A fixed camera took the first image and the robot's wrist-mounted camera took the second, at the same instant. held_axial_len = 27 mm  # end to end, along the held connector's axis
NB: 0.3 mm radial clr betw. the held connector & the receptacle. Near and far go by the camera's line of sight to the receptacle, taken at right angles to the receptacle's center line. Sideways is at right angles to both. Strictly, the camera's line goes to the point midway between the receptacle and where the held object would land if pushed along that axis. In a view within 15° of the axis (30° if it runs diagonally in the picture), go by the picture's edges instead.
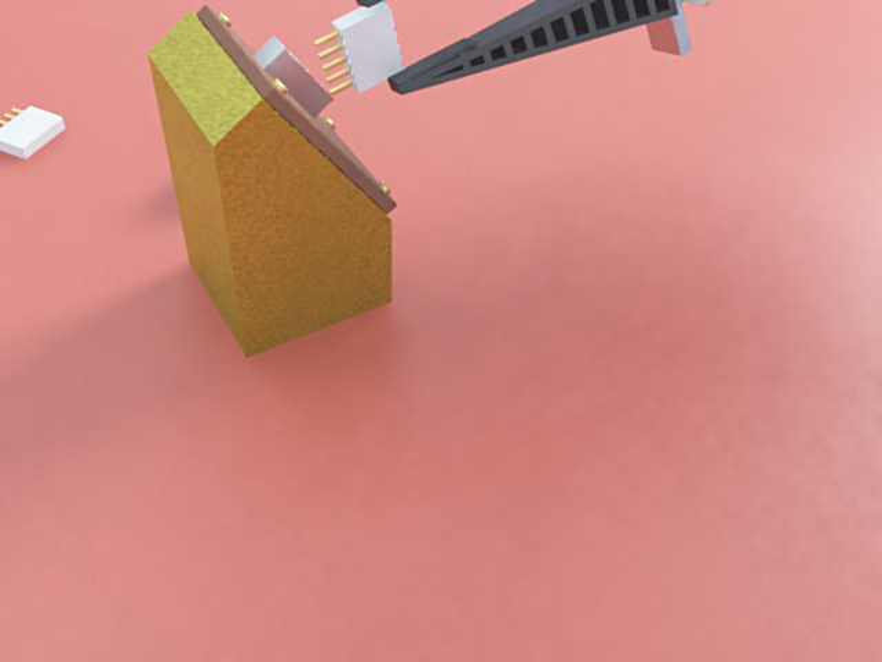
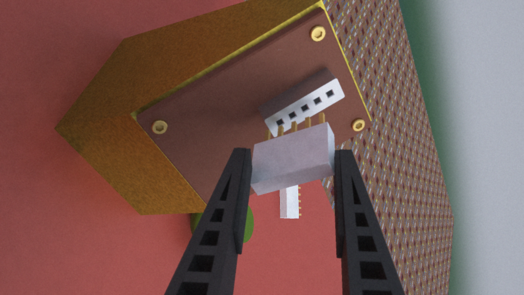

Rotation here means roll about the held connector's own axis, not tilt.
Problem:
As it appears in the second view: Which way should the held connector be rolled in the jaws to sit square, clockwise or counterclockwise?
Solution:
clockwise
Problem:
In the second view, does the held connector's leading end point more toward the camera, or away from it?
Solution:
away
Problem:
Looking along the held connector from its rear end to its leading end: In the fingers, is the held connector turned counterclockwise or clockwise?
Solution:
counterclockwise
